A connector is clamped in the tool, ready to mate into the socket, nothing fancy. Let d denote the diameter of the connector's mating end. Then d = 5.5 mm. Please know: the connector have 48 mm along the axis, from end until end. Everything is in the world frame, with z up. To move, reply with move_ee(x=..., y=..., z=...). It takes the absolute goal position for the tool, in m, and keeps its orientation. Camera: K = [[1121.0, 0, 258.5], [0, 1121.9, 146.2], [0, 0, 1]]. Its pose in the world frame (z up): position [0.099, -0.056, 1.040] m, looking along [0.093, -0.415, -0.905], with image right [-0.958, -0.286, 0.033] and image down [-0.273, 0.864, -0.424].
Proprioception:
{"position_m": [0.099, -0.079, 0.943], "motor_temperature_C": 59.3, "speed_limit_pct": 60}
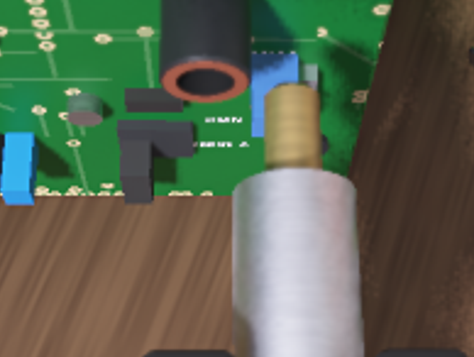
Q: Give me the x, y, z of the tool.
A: [0.099, -0.079, 0.943]
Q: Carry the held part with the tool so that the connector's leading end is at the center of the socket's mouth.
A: move_ee(x=0.108, y=-0.079, z=0.940)
